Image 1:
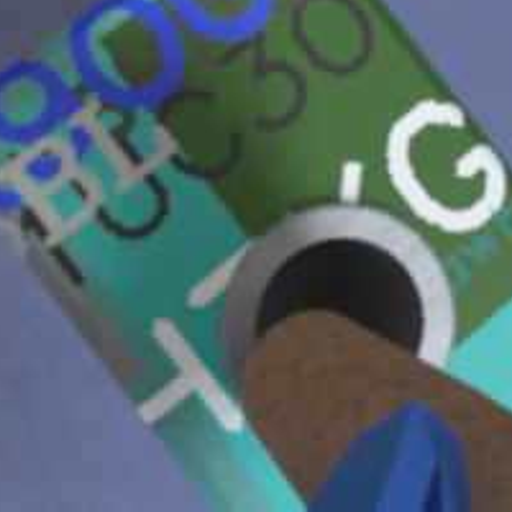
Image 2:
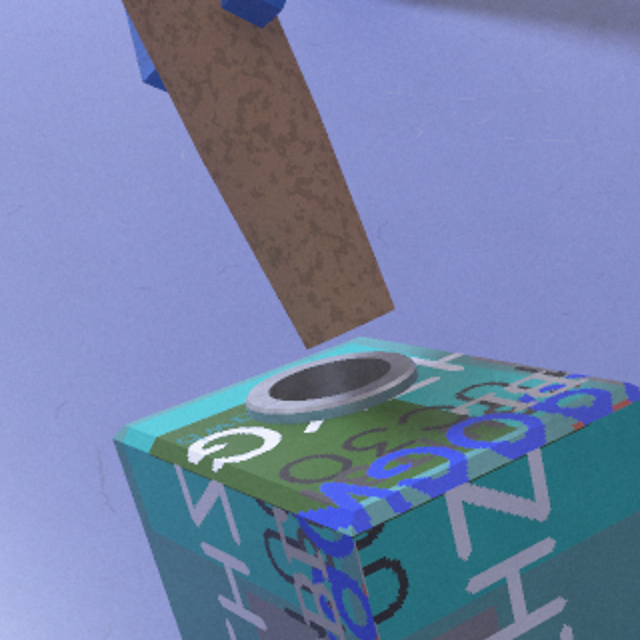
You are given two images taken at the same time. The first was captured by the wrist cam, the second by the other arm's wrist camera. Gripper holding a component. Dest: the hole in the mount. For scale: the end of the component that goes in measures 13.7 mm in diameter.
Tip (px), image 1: [308, 381]
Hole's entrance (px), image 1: [340, 324]
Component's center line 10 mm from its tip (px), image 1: [354, 422]
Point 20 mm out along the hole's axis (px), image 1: [379, 352]
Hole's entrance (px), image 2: [329, 378]
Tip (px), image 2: [351, 329]
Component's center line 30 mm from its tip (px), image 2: [228, 68]
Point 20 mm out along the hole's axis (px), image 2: [283, 196]
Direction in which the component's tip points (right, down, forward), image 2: [0.41, 0.88, 0.25]
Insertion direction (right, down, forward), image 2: [0.18, 0.88, 0.44]
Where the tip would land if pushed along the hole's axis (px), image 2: [359, 364]
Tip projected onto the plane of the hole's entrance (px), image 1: [302, 374]

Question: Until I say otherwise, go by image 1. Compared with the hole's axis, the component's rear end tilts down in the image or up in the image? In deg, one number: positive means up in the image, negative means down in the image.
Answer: -10

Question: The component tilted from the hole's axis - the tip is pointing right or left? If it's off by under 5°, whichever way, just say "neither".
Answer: Left

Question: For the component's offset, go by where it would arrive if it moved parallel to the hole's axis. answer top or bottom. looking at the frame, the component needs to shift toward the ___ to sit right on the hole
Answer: top
